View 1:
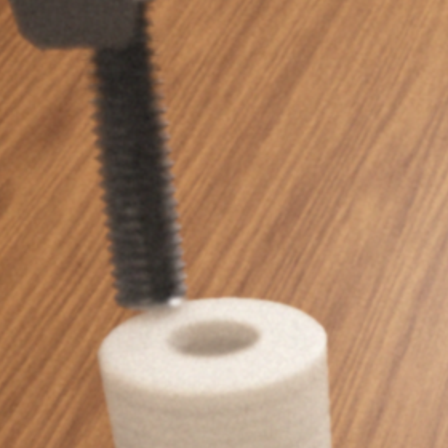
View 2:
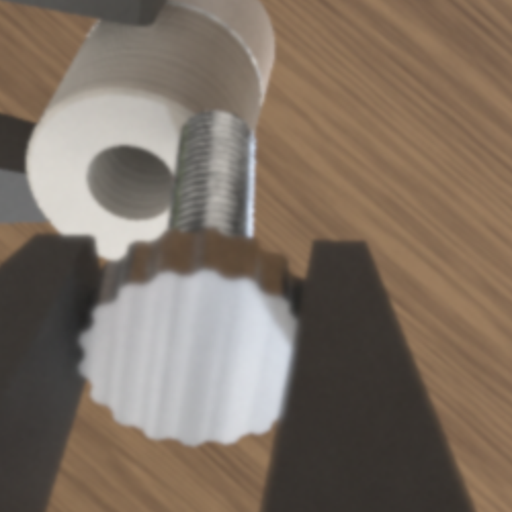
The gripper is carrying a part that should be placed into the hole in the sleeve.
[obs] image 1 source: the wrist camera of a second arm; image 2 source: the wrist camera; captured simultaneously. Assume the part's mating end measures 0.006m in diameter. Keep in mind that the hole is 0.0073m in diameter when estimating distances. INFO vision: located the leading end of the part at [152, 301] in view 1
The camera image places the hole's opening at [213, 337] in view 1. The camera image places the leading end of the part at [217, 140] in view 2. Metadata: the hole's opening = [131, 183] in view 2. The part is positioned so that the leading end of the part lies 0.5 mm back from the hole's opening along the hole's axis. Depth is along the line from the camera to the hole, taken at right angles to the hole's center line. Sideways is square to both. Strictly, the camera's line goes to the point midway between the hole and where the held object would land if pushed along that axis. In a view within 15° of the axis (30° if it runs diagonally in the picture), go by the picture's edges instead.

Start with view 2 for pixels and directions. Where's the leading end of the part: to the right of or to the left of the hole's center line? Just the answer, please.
Right
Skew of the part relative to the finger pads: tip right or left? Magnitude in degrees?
Left, 6°
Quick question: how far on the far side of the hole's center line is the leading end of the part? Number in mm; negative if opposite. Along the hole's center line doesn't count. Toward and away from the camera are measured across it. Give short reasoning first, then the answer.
View 2: tip at [217, 140], hole at [131, 183]
View 1: tip at [152, 301], hole at [213, 337]
Let g be the gap along the axis, d the offset away from view 2's camera, and s the offset to the right in view 2
s ≈ 5.1 mm
In view 2 it looks -5.6 mm out along the axis: 0.57 g + 0.82 d - 0.04 s = -5.6
In view 1 it looks 3.3 mm out along the axis: 0.92 g - 0.15 d + 0.36 s = 3.3
Solving: g = 0.5 mm, d = -6.9 mm
=> -6.9
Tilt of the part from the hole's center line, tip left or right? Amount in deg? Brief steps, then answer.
Tip at [217, 140]
20 mm back along its center line: [204, 298]
If it were straight, that would be at [169, 293]
The difference has a component of 34.3 px right
At about 15.55 px/mm, that's 34.3 / 15.55 = 2.2 mm
Its tail end leans asin(2.2 / 20) = 6° that way, so its tip points left
=> Left, 6°
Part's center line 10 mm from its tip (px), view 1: [136, 172]
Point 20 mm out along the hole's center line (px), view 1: [179, 47]
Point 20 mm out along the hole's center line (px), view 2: [68, 340]
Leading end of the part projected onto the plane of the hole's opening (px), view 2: [217, 137]
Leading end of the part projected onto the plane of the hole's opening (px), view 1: [152, 306]
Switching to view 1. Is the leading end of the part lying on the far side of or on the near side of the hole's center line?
Far side
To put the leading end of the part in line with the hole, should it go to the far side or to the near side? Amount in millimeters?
Near side, 7.5 mm
